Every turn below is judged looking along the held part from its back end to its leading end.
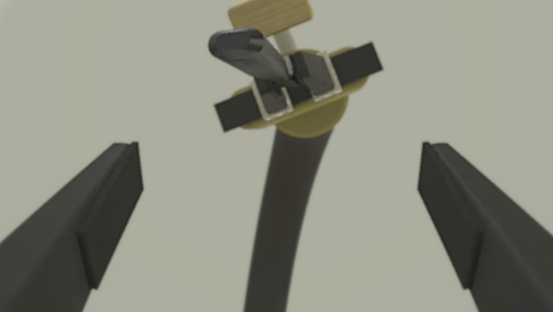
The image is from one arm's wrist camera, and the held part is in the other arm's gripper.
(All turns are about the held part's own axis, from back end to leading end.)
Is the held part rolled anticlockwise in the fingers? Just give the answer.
yes
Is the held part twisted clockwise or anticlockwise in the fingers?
anticlockwise
